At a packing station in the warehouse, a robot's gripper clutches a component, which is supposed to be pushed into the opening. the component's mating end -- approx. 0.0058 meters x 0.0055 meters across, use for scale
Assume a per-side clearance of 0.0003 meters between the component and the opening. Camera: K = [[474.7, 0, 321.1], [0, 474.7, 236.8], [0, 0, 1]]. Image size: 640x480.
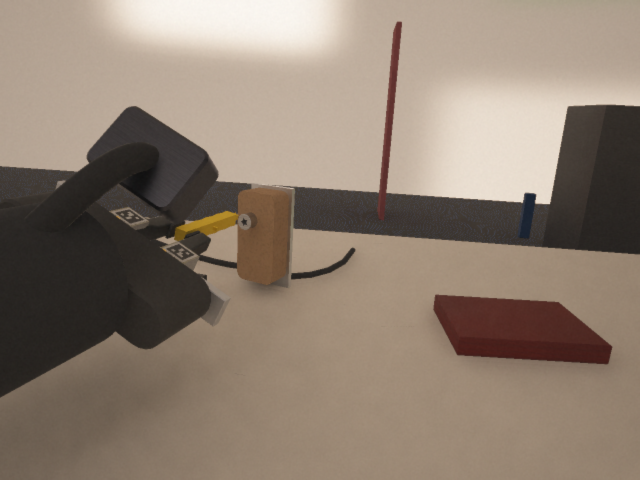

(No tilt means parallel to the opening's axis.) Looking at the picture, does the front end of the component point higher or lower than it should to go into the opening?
higher
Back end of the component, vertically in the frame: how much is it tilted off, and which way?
3°, down
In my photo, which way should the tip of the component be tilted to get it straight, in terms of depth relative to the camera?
Toward the camera
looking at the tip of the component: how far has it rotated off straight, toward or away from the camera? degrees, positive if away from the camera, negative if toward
+7°
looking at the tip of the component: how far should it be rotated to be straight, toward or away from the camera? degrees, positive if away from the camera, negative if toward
-7°
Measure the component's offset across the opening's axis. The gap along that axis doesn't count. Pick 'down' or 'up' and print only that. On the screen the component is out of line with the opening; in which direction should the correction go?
down
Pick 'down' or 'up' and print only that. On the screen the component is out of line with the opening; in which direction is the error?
up
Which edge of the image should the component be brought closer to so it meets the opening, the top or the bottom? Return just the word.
bottom
